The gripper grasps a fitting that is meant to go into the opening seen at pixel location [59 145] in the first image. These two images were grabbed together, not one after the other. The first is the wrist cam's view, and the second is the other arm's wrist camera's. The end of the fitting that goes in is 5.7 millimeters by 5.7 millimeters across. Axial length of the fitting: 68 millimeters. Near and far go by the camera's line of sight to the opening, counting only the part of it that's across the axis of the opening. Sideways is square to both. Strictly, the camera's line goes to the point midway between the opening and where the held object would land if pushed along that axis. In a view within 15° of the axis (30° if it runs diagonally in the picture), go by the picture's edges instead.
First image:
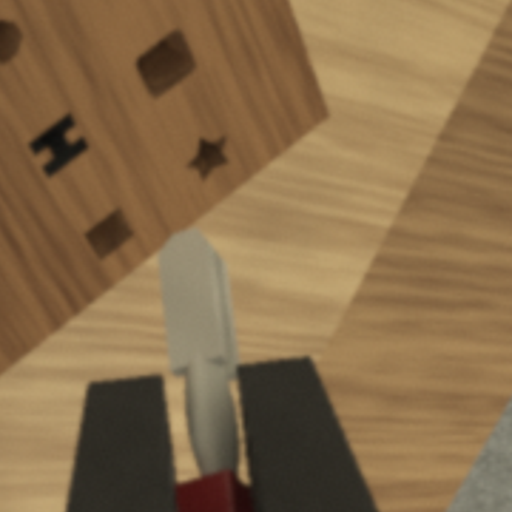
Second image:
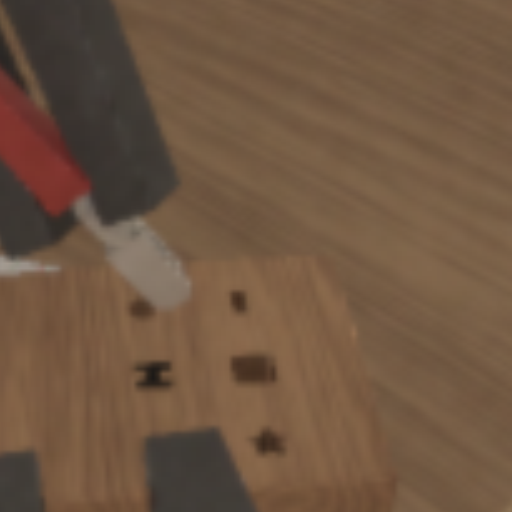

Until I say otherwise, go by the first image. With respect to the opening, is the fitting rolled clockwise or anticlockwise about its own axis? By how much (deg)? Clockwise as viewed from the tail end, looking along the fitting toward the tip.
8° anticlockwise
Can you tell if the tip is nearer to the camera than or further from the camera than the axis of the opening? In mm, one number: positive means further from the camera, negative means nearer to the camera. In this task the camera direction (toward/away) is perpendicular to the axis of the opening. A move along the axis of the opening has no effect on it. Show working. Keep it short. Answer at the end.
The first image: tip at (189, 237), opening at (59, 145)
The second image: tip at (179, 296), opening at (153, 375)
Let g be the gap along the axis, d the offset away from the first image's camera, and s the offset downward in the first image
s ≈ -2.2 mm
In the first image it looks 17.0 mm out along the axis: 0.66 g + 0.75 d + 0.01 s = 17.0
In the second image it looks 11.6 mm out along the axis: 0.74 g - 0.64 d - 0.23 s = 11.6
Solving: g = 19.7 mm, d = 5.4 mm
Final answer: 5.4
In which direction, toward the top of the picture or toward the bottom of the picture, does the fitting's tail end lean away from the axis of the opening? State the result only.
Down
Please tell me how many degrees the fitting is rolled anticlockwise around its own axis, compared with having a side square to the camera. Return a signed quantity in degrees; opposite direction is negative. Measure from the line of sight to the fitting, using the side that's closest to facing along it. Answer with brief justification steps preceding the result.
Across its tip, its midline runs from (177, 241) to (201, 233)
Square to the camera, that would run from (176, 238) to (202, 235)
So it's rolled about 20° anticlockwise
Final answer: 20
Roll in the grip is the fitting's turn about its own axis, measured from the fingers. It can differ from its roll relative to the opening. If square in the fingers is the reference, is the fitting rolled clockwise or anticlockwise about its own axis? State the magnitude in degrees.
20° anticlockwise
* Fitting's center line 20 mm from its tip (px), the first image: (209, 399)
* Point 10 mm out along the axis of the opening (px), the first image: (104, 186)
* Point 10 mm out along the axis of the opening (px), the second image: (153, 327)
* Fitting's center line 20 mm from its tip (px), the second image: (106, 220)
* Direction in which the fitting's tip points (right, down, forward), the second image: [0.53, 0.47, 0.70]
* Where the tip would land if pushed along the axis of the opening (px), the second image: (177, 394)
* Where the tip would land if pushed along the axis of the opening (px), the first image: (97, 155)
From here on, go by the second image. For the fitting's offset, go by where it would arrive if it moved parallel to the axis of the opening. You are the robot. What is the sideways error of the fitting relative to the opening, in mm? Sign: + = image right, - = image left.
+3.9 mm
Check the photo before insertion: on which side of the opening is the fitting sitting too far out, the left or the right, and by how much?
The right, 3.9 mm
